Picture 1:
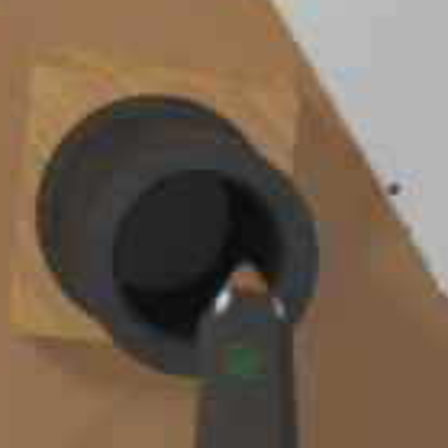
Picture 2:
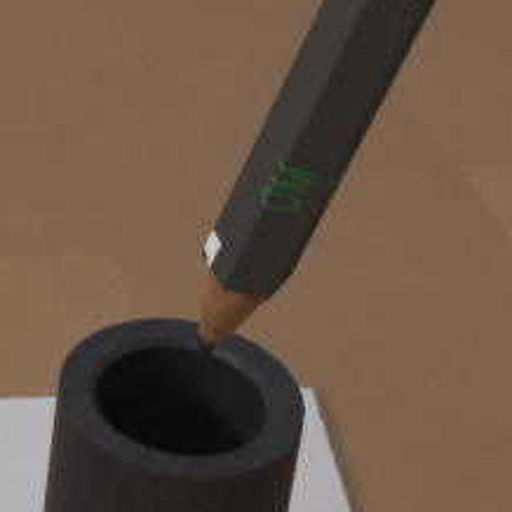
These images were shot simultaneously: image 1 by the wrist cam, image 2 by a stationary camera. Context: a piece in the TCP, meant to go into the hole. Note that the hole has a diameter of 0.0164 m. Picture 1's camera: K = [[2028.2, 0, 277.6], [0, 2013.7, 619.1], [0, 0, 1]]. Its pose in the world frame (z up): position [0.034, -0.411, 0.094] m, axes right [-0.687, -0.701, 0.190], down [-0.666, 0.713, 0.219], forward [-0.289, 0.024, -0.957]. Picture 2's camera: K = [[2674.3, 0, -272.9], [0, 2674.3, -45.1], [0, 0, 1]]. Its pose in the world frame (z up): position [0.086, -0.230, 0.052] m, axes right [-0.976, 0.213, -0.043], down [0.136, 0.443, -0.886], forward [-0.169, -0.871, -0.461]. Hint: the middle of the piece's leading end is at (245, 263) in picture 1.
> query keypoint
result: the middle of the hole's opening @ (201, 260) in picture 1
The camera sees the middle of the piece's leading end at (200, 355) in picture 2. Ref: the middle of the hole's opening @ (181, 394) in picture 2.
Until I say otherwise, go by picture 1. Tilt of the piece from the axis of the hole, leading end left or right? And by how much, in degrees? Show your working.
Leading end at (245, 263)
30 mm back along its center line: (246, 400)
If it were straight, that would be at (304, 313)
The difference has a component of 55.2 px left
At about 11.66 px/mm, that's 55.2 / 11.66 = 4.7 mm
Its tail end leans asin(4.7 / 30) = 9° that way, so its leading end points right
Answer: Right, 9 deg
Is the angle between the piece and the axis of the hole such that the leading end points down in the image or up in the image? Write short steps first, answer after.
Leading end at (245, 263)
30 mm back along its center line: (246, 400)
If it were straight, that would be at (304, 313)
The difference has a component of 88.8 px down in the image
At about 11.65 px/mm, that's 88.8 / 11.65 = 7.6 mm
Its tail end leans asin(7.6 / 30) = 15° that way, so its leading end points up in the image
Answer: Up
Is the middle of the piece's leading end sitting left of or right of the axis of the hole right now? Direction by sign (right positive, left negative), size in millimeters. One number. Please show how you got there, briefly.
Leading end at (245, 263), hole at (201, 260)
Gap along the axis ≈ 2.2 mm
Pushed straight in, it lands at (242, 260)
Its miss has a component of 41.0 px right
Scale that way ≈ 10.05 px/mm
Offset = 41.0 / 10.05 = 4.1 mm
Answer: 4.1
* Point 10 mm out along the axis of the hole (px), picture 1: (216, 275)
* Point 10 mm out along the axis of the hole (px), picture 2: (193, 312)
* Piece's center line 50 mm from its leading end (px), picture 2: (373, 11)
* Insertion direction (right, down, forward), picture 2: [-0.03, 0.86, 0.51]
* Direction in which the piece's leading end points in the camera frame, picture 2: [-0.16, 0.68, 0.71]
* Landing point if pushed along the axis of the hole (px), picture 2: (198, 372)
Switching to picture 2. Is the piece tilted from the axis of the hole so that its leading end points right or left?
Left
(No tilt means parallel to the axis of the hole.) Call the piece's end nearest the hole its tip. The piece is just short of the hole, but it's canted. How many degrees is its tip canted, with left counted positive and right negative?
+11°
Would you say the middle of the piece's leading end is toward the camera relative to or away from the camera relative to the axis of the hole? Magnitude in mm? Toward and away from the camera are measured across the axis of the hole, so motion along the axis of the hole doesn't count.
Away, 3.9 mm
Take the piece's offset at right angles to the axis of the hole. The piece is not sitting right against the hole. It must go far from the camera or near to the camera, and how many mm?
Near to the camera, by 3.9 mm.
